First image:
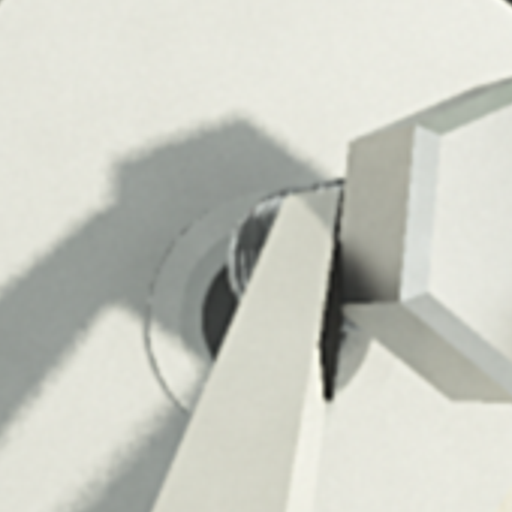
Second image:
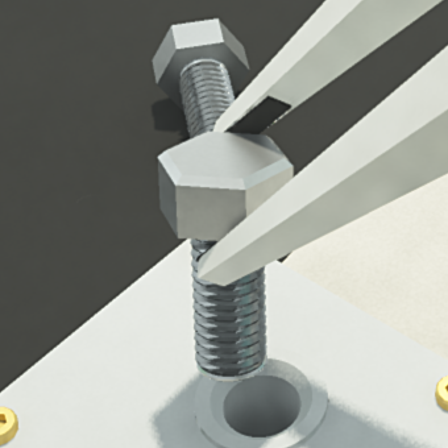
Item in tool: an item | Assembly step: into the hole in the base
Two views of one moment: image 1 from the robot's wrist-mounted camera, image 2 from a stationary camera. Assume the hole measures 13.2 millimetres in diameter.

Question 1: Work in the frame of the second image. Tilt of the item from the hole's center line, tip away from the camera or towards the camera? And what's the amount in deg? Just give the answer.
towards, 17°
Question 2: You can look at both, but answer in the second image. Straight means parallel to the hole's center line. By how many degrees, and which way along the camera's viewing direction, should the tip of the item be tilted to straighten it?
17° away from the camera
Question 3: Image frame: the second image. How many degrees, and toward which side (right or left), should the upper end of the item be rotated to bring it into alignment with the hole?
3° to the left
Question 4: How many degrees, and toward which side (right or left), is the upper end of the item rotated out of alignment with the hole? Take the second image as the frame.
3° to the right
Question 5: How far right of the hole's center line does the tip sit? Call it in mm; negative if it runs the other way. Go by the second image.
-4.3
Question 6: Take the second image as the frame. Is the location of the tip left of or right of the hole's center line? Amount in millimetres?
left, 4.3 mm
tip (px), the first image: [291, 260]
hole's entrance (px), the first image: [278, 316]
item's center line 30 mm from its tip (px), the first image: [481, 238]
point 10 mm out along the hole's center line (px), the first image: [293, 314]
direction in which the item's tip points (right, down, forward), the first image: [-0.54, 0.14, 0.83]
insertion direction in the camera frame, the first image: [-0.27, 0.16, 0.95]
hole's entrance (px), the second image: [261, 398]
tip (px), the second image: [231, 363]
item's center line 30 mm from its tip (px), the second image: [226, 199]
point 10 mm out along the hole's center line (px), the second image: [257, 358]
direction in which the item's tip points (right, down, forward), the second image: [-0.02, 0.94, 0.35]
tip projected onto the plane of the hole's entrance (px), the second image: [235, 398]
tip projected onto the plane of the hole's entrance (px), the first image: [278, 266]
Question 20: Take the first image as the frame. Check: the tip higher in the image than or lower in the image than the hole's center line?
higher
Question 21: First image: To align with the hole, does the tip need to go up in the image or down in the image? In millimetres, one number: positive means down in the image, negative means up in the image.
4.4
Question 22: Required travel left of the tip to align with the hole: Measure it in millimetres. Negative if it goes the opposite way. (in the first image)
-0.2
